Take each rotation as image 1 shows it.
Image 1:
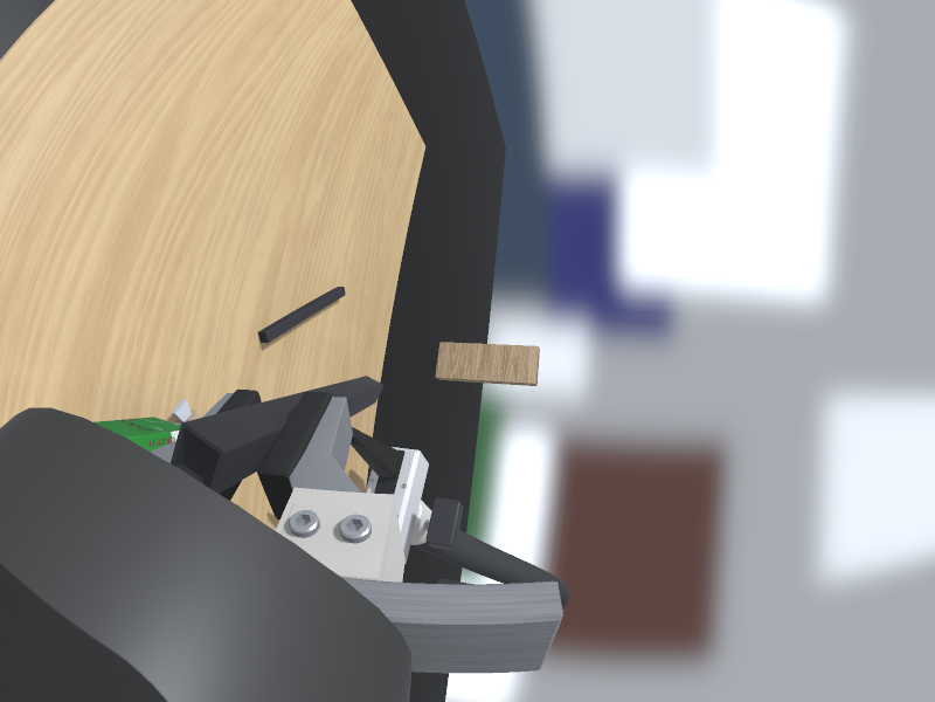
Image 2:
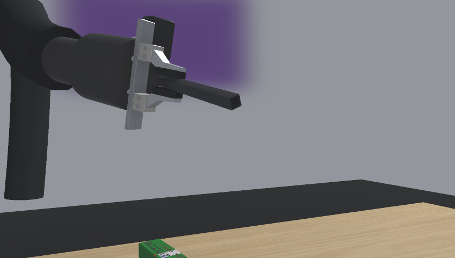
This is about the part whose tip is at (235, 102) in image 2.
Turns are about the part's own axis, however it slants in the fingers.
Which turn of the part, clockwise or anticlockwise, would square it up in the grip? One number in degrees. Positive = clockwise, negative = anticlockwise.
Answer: -27
